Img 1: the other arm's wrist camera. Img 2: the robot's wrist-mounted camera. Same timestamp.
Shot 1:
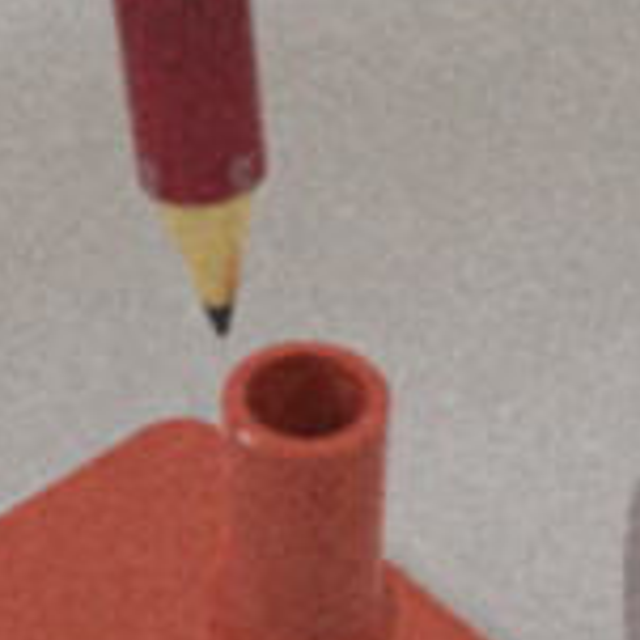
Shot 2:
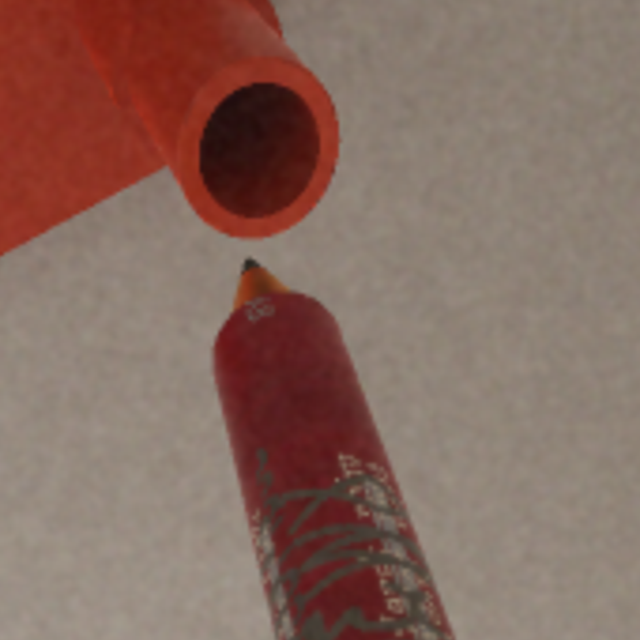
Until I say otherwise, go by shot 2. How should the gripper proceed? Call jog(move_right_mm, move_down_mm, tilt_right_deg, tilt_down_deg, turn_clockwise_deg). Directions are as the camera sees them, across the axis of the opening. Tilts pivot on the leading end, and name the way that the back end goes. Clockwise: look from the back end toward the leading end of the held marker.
jog(2.8, -8.1, 5, -3, 0)
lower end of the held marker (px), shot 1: [222, 333]
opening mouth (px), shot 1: [306, 395]
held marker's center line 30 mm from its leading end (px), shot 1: [191, 82]
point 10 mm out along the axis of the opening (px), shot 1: [307, 323]
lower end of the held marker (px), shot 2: [249, 264]
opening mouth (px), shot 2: [259, 152]
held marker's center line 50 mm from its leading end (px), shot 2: [331, 535]
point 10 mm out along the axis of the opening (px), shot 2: [282, 184]
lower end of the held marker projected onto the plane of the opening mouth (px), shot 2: [232, 234]
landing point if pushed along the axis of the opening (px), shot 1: [223, 395]
